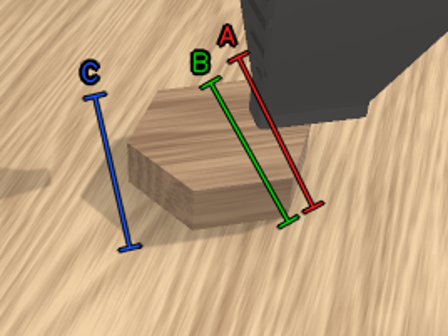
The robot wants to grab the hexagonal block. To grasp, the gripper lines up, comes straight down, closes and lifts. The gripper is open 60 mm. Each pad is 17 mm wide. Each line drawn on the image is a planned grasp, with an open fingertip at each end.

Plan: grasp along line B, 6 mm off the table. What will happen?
It's held firmly, and lifts cleanly.
